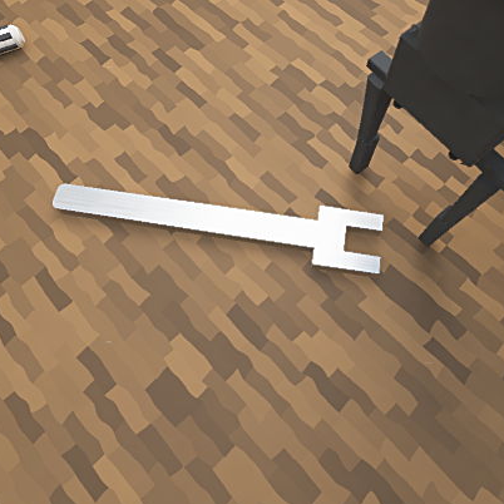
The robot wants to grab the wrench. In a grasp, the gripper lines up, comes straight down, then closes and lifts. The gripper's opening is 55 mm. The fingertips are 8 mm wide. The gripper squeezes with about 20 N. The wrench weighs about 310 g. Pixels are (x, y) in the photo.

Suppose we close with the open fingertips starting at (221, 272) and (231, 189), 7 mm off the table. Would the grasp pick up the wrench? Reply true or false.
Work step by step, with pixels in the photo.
Way in: clear.
The fingers overlap it by 3 mm from their tips.
Width at the pads: 17 mm
Once gripped, the pads press on it head-on.
Weight: about 310 g
Center of mass: (230, 223), 2 mm horizontally from the middle of where it's gripped
The pads can hold that.
Answer: true
